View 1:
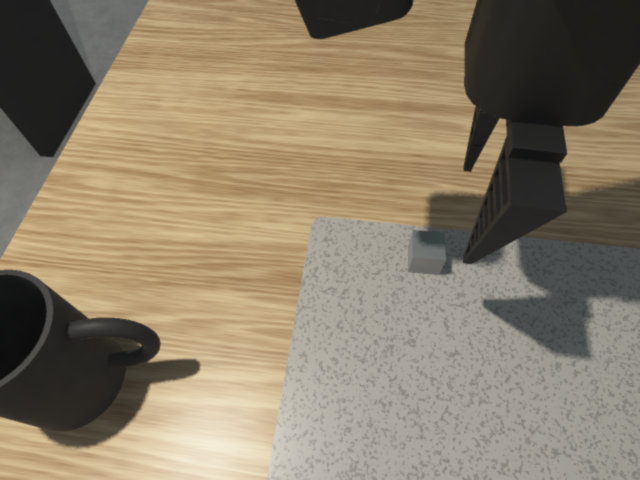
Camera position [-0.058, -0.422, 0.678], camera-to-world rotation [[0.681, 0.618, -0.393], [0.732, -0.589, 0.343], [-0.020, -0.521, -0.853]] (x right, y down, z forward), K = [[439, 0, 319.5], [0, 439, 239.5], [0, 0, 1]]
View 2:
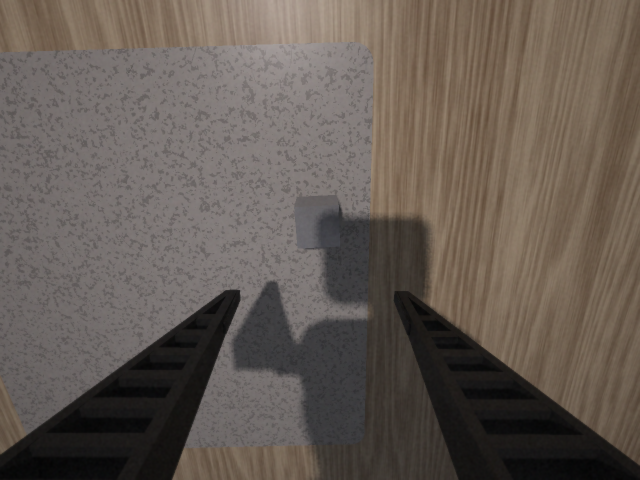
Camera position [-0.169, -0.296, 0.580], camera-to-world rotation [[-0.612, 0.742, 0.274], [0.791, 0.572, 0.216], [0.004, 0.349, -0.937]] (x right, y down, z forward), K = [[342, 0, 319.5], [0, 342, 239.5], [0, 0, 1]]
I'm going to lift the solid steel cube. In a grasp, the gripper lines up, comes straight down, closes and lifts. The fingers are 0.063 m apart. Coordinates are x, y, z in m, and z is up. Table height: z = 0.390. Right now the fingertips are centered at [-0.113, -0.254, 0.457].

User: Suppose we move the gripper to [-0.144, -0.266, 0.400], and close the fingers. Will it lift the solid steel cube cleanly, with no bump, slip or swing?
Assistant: No.
